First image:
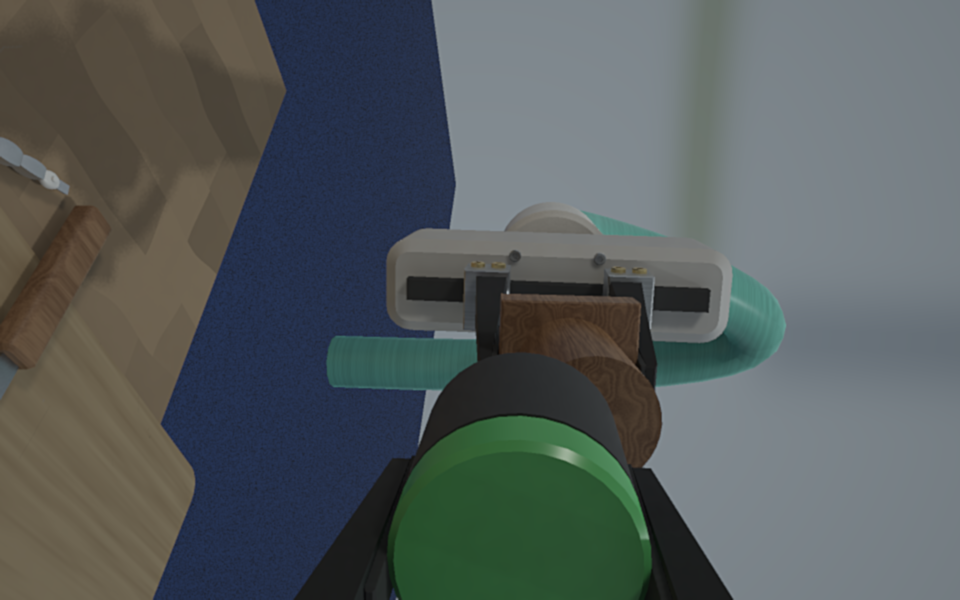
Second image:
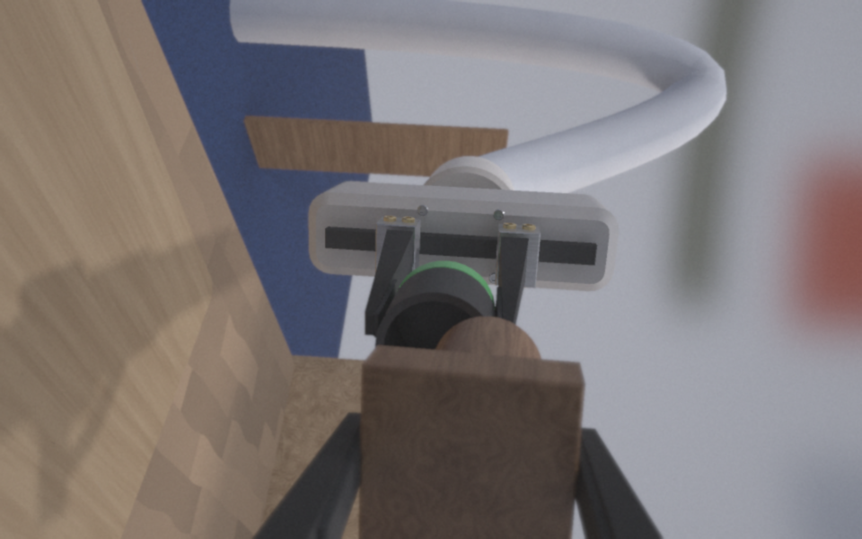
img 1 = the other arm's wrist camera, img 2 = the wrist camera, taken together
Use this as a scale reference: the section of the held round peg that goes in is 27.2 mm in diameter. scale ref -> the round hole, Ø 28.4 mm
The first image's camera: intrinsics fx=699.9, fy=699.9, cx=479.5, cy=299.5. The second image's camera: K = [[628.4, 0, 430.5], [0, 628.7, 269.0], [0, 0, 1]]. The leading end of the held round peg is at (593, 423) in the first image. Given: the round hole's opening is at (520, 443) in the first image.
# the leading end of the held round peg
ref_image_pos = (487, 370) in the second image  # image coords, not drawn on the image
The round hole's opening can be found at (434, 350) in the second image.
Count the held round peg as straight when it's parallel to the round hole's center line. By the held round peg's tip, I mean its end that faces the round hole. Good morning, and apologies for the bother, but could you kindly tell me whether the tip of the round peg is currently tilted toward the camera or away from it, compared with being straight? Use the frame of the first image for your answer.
Toward

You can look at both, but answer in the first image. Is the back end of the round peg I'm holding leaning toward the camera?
No.

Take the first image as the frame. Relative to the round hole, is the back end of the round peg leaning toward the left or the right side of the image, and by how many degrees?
Toward the left side, 4.0 degrees

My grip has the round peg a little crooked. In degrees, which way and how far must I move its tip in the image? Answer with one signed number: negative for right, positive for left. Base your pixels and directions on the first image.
4.0°

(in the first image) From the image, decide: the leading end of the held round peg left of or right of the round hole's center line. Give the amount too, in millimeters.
14 mm right

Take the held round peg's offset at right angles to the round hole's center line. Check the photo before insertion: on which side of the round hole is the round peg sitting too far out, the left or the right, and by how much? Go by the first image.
The right, 14 mm

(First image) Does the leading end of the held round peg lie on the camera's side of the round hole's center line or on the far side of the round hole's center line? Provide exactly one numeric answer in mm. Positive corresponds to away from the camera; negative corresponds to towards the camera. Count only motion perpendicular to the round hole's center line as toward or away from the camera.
+5

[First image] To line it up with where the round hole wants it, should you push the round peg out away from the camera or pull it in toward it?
Pull in
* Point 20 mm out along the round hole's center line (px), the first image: (521, 401)
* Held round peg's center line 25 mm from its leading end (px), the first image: (577, 388)
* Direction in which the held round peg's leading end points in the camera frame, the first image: [-0.01, 0.15, -0.99]
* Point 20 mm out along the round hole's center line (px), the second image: (427, 381)
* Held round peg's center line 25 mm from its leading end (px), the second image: (478, 410)
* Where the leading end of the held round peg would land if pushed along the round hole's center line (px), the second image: (487, 344)
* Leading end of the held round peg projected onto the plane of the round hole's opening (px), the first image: (602, 462)

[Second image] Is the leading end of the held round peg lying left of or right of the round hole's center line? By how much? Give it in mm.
14 mm right
